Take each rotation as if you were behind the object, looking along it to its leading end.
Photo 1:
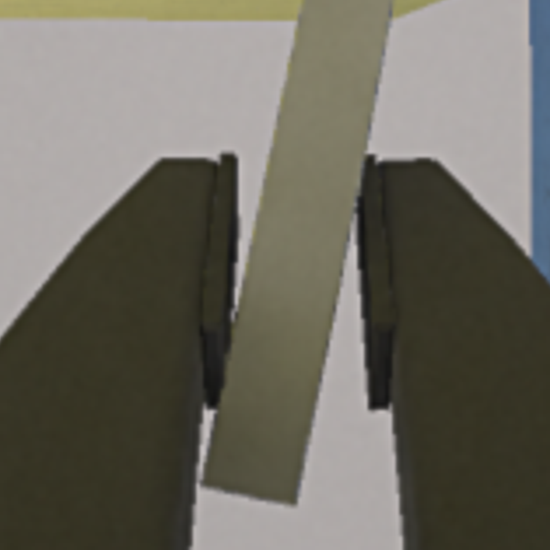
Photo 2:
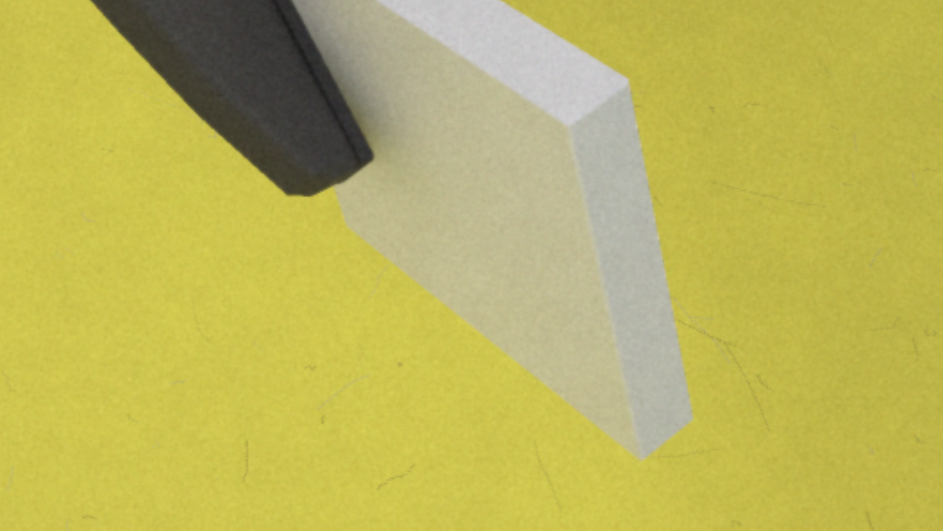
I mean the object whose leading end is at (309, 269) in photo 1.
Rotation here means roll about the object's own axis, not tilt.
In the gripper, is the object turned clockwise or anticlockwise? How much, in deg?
11° clockwise

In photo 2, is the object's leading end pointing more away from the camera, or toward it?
Toward
